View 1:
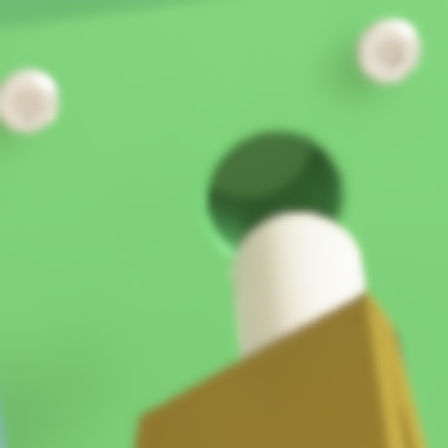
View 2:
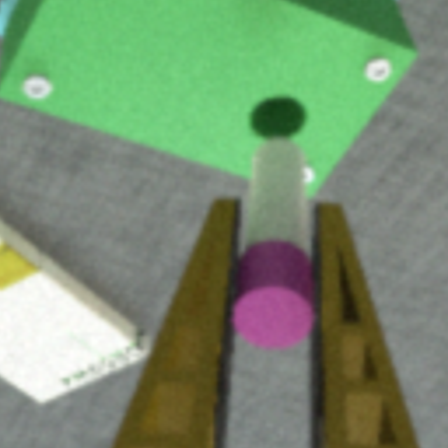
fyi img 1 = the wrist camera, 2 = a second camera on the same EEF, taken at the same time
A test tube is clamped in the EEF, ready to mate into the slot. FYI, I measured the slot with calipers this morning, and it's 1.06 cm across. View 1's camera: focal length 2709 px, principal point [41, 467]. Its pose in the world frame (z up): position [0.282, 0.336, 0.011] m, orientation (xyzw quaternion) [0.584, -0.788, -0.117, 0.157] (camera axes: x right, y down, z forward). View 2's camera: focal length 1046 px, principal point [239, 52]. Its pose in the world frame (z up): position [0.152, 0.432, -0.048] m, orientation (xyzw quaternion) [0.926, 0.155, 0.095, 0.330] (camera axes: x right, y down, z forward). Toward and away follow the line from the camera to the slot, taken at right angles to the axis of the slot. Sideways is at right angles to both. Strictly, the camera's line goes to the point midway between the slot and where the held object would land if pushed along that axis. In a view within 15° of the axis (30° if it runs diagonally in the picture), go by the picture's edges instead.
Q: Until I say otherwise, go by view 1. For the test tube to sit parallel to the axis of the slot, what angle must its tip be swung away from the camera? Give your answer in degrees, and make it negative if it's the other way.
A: 11

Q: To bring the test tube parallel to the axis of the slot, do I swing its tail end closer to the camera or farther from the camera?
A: Closer

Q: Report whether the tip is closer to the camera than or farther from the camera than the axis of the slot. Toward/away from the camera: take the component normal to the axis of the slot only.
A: Farther

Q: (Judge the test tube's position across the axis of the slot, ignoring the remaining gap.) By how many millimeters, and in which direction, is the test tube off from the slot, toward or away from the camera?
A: 1.5 mm away from the camera

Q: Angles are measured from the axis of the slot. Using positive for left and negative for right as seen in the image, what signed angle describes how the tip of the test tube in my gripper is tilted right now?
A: -7°
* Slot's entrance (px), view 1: [274, 199]
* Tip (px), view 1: [294, 264]
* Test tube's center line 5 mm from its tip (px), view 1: [299, 300]
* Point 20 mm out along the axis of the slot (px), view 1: [307, 280]
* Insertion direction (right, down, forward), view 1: [-0.04, -0.38, 0.92]
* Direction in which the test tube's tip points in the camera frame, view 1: [0.00, -0.58, 0.81]
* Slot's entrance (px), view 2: [278, 119]
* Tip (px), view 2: [279, 158]
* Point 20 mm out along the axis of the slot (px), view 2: [294, 194]
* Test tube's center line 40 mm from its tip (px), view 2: [273, 311]
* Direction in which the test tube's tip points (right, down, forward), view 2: [0.06, -0.45, 0.89]
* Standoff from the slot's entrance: 11.5 mm
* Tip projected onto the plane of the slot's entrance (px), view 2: [270, 116]
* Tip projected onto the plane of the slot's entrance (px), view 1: [276, 218]

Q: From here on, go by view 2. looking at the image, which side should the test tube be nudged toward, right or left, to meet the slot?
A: right

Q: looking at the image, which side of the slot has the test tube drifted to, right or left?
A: left
